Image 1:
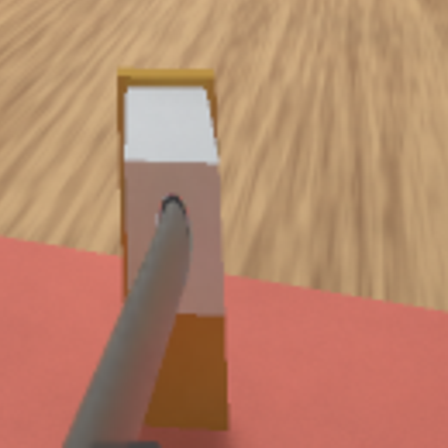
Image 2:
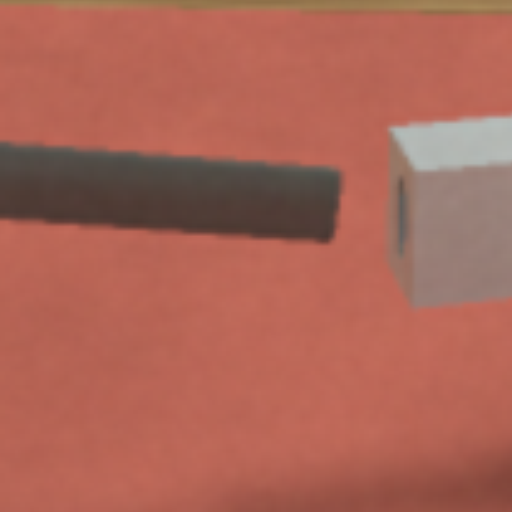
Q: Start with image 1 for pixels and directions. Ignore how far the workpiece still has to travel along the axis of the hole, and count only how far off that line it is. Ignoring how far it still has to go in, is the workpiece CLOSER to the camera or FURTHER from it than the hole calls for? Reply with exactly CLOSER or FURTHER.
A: CLOSER
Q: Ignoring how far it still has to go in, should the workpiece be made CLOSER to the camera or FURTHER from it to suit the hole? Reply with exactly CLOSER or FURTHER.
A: FURTHER
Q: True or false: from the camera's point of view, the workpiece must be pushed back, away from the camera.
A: True
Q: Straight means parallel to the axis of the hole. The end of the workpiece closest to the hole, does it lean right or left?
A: It leans right.
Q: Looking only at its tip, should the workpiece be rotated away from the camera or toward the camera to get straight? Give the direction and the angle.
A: Toward the camera, 7°
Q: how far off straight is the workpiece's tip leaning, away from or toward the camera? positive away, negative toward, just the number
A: +7°
